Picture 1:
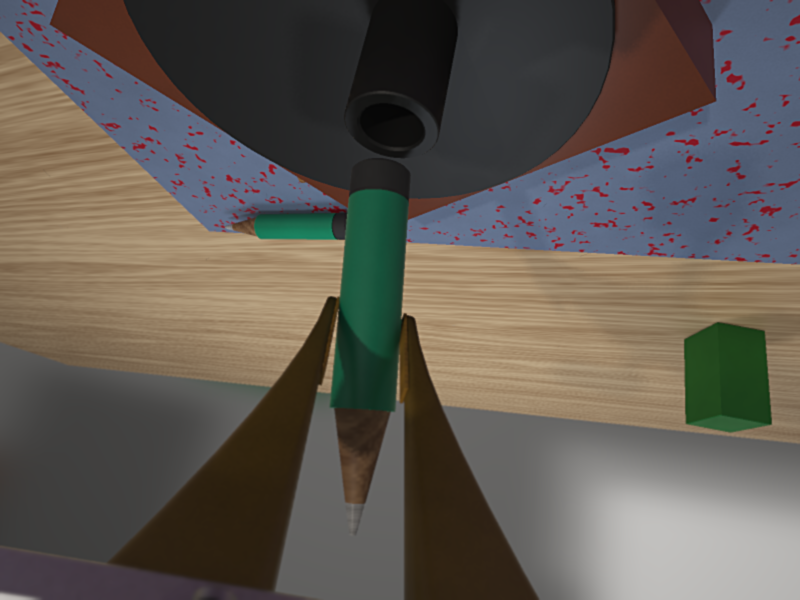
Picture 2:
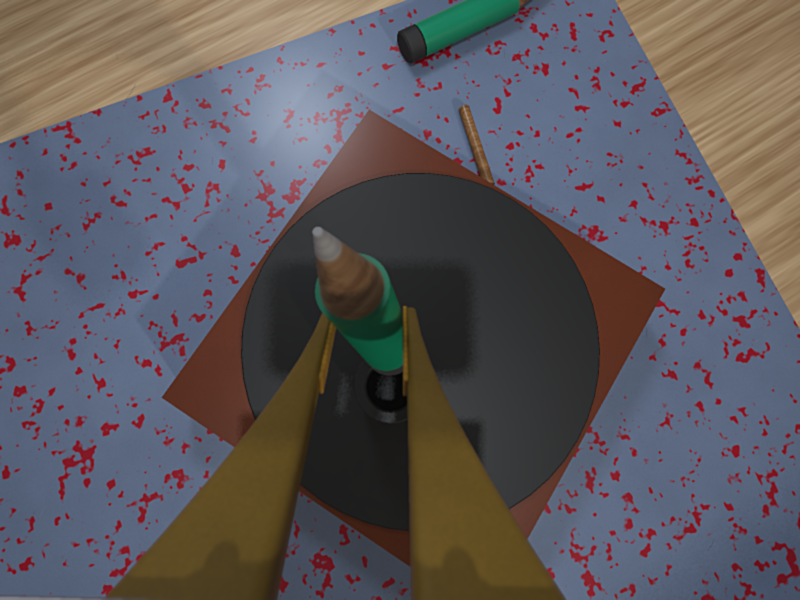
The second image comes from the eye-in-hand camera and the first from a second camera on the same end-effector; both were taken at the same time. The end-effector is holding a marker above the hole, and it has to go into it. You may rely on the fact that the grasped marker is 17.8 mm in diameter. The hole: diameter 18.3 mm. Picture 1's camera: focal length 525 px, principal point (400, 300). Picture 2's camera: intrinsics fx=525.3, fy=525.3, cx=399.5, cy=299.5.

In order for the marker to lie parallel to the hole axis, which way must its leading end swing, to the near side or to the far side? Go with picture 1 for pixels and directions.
Far side

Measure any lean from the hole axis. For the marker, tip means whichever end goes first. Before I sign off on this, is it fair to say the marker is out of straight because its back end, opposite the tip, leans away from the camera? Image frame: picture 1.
Yes

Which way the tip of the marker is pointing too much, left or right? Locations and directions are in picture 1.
It points too much to the left.

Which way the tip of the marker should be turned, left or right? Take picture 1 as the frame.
It should be turned to the right.

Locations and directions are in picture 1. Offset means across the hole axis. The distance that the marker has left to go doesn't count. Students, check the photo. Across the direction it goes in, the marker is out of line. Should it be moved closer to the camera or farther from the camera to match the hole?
Closer

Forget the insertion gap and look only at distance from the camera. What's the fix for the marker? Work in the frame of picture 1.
Move it toward the camera.

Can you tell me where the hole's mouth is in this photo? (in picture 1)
(391, 128)

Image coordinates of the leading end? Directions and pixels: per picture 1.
(381, 171)

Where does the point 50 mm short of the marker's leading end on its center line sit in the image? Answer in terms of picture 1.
(368, 335)

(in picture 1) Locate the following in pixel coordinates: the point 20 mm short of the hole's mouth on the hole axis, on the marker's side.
(377, 187)

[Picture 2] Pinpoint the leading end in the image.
(390, 351)

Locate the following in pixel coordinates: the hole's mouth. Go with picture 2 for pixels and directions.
(390, 385)

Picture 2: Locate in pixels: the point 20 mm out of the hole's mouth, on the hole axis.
(391, 383)

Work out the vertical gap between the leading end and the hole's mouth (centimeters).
0.63 cm

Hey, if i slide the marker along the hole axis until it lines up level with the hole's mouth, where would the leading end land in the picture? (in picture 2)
(390, 352)

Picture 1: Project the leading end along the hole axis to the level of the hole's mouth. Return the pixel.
(385, 153)

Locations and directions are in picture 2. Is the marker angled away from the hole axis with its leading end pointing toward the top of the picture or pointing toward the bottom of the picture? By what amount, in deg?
Down, 7 degrees

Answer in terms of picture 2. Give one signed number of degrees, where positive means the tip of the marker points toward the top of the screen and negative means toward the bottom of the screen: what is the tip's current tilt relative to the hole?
-7
